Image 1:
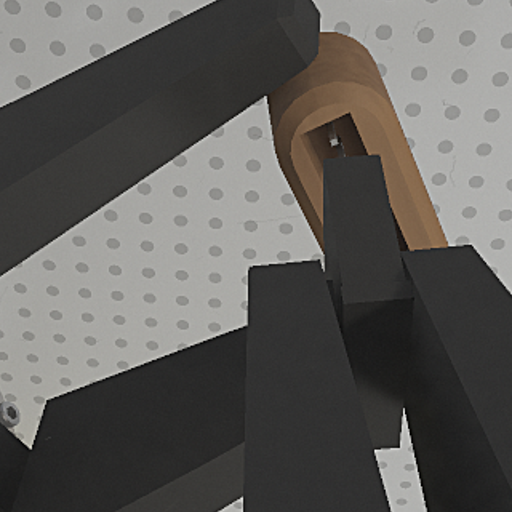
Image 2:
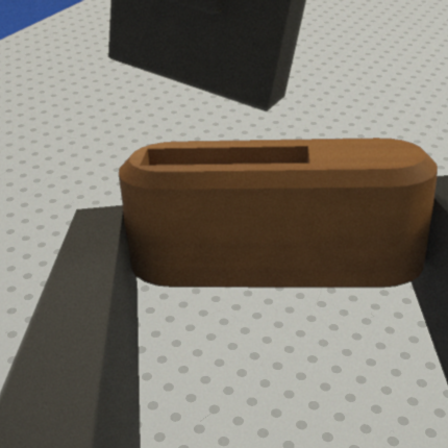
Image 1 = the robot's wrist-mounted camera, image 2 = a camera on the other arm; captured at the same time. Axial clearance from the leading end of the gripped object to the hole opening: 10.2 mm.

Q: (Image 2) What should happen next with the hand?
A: Swing the gripped object's rear end 11 degrees left and 6 degrees to the far side, pivoting on its leading end. Roll it 21 degrees counterclockwise, as seen from its rear end. Shift the gripped object 3 mm right and 1 mm to the far side. Then push it straight in.
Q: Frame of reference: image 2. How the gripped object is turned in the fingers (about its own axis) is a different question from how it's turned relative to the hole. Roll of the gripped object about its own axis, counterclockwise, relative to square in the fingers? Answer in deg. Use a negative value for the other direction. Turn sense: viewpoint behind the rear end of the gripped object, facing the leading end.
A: 0
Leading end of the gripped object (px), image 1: (349, 233)
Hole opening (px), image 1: (360, 202)
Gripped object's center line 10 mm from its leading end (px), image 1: (361, 304)
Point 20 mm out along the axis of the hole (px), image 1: (387, 303)
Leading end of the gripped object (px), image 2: (195, 79)
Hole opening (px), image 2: (225, 155)
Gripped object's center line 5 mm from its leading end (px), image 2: (201, 36)
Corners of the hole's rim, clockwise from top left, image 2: (147, 148), (308, 145), (310, 163), (139, 165)
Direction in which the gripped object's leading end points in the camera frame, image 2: [-0.15, 0.77, 0.63]
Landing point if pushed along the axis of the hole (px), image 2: (200, 160)
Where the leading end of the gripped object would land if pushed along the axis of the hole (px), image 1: (338, 186)
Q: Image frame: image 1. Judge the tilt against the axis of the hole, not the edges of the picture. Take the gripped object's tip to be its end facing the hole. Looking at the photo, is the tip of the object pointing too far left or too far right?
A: It's pointing too far right.
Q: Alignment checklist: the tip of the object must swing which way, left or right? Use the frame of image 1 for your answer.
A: left
